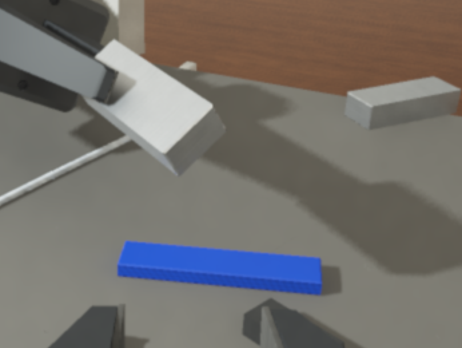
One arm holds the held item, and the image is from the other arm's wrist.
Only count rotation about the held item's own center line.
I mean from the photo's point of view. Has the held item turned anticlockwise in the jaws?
No
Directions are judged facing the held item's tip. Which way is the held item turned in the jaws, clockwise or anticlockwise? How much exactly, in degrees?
27 degrees clockwise
